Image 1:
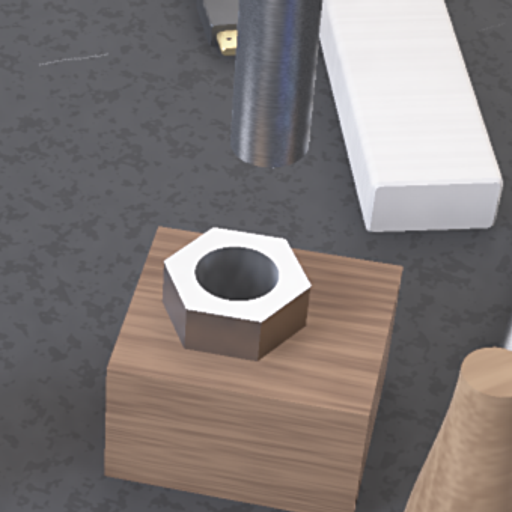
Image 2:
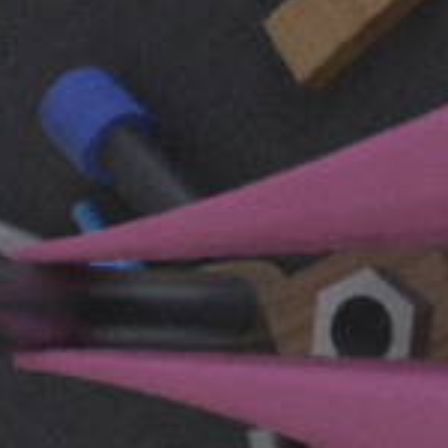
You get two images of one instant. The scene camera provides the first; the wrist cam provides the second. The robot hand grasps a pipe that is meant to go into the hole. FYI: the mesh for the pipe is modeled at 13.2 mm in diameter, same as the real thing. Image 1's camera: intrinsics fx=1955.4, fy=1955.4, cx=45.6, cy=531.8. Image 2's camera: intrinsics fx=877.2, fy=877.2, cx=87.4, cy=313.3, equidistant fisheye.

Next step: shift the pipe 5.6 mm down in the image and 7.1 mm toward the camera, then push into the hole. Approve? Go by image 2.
Yes. It's already straight, so go ahead.
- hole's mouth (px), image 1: x=236, y=273
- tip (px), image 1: x=269, y=143
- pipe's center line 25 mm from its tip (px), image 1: x=279, y=15
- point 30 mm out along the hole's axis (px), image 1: x=248, y=140
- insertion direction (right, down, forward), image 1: [0.01, 0.67, 0.74]
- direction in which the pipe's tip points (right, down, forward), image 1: [0.02, 0.66, 0.75]
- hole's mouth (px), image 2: x=361, y=331
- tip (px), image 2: x=229, y=308
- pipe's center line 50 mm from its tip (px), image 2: x=14, y=306
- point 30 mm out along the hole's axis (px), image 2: x=279, y=336
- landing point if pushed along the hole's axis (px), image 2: x=332, y=306
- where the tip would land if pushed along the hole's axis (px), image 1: x=254, y=304
